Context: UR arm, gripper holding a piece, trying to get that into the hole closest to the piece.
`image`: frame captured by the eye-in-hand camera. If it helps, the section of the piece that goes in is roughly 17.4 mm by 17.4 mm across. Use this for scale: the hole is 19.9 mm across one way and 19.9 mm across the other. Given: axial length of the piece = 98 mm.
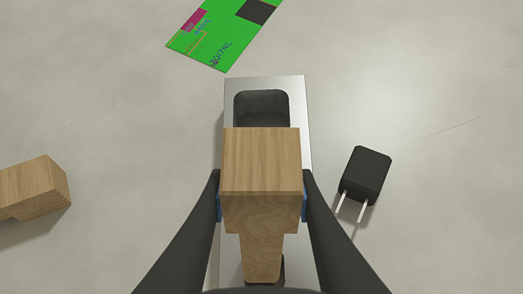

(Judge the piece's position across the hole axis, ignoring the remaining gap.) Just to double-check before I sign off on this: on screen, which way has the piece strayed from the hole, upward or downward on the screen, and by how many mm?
Upward, 2 mm
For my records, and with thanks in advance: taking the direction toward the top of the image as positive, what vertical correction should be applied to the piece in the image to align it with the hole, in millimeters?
-2 mm
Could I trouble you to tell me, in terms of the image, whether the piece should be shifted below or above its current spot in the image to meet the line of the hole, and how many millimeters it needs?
Below, 2 mm
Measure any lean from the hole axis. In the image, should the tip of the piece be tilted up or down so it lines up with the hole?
up
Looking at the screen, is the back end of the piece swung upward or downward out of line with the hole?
upward
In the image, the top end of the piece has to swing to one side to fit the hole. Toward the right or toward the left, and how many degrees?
Toward the left, 2°
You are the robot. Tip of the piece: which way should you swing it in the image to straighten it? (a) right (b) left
a
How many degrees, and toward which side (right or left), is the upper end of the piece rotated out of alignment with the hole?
2° to the right
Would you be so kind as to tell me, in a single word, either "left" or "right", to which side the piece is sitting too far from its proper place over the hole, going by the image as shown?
left
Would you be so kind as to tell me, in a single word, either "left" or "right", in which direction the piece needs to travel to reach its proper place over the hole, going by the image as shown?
right
